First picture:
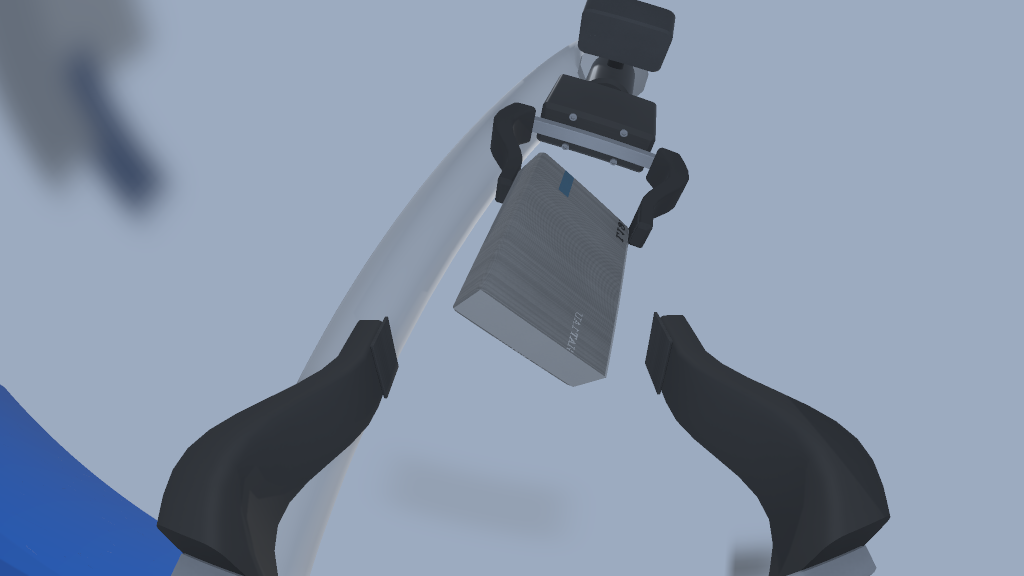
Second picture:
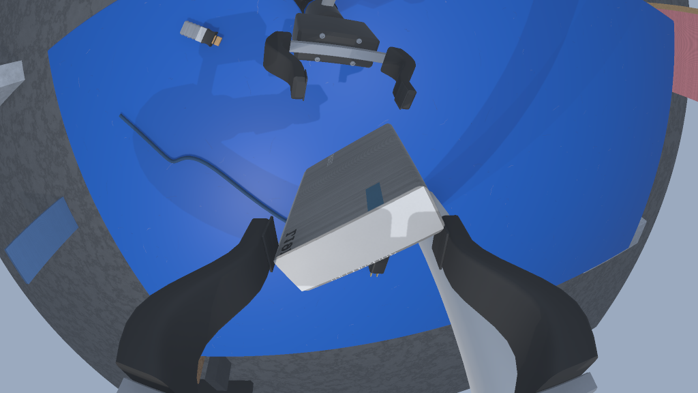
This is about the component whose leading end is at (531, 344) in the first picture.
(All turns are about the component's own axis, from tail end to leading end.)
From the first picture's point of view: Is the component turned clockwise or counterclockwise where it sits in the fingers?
Clockwise

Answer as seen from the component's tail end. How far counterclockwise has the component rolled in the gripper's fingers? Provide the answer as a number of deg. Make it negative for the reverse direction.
30

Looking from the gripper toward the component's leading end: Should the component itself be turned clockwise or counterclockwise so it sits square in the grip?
Clockwise
